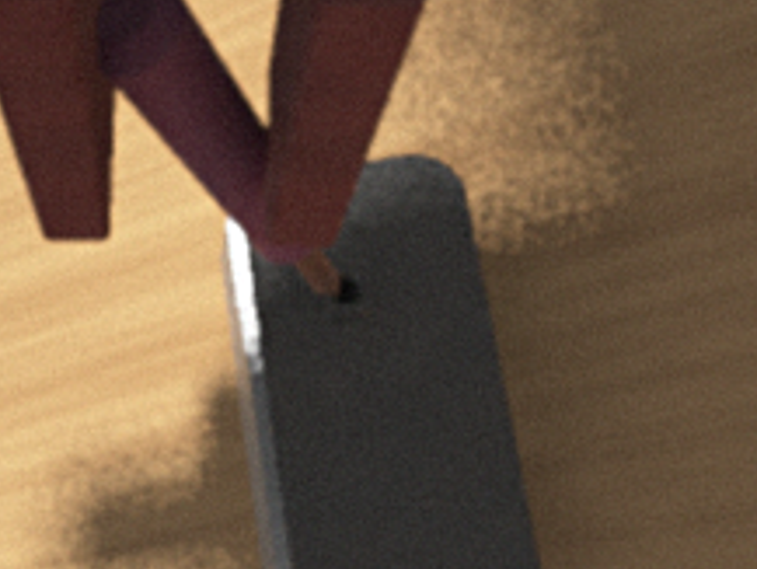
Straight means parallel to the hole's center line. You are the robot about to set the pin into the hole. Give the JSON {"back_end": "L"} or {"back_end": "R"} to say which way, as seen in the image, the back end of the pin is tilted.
{"back_end": "L"}

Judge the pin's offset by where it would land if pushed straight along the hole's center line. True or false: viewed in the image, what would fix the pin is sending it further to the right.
True

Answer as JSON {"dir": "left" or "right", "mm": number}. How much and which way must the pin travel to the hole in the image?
{"dir": "right", "mm": 1.5}

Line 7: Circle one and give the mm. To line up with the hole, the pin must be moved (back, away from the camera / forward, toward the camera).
Back, away from the camera, 1.8 mm

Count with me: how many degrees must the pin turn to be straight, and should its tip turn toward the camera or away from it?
3 degrees, toward the camera.

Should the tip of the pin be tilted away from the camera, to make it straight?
No

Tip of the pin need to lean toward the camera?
Yes
